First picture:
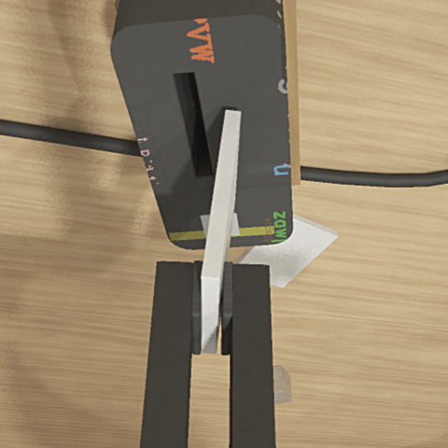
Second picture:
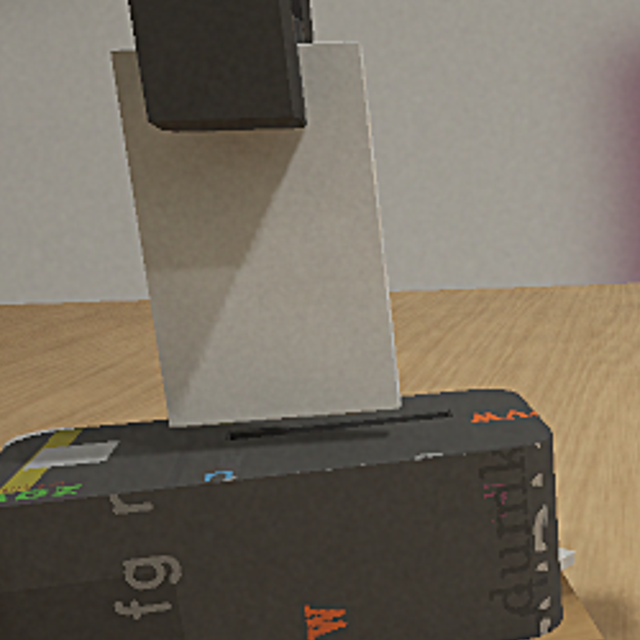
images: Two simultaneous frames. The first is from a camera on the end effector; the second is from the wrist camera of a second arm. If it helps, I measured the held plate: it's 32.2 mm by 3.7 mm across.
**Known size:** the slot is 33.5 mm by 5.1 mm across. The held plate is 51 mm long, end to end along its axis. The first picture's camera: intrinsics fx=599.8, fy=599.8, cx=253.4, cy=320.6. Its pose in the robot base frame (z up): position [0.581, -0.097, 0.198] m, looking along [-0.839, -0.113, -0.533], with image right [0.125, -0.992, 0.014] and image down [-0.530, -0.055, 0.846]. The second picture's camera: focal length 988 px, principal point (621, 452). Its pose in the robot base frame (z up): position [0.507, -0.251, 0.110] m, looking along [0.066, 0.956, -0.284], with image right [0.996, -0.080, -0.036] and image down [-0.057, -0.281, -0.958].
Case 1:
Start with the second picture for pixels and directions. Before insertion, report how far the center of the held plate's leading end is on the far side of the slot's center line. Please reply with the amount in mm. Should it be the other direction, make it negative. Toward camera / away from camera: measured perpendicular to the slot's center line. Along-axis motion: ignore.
-8.4
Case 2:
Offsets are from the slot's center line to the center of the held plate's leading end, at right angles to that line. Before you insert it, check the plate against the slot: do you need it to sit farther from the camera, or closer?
Farther
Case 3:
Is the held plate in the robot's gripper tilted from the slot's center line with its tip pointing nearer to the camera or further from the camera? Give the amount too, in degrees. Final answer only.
nearer, 5°
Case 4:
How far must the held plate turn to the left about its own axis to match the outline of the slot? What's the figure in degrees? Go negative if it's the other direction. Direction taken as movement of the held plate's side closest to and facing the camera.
-9
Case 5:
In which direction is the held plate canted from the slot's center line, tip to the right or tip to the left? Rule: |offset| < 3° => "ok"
ok
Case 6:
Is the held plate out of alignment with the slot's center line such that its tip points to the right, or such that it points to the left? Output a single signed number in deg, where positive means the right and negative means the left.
0
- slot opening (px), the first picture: (195, 130)
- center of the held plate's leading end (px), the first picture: (230, 159)
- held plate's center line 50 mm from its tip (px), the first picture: (210, 317)
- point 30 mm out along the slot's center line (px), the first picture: (190, 216)
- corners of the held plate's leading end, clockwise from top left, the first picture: (225, 109), (240, 111), (234, 201), (222, 200)
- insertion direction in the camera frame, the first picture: [-0.01, -0.85, 0.53]
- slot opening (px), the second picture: (341, 424)
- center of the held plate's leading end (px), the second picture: (288, 416)
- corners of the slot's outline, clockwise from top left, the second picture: (229, 431), (447, 409), (450, 416), (227, 440)
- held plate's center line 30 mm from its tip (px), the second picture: (260, 205)
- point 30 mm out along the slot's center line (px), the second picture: (318, 229)
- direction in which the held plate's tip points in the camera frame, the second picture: [0.06, 0.98, 0.20]
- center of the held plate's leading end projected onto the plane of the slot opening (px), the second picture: (292, 443)
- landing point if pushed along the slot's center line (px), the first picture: (230, 149)
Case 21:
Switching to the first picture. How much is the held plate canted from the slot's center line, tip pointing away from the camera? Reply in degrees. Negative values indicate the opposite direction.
-1
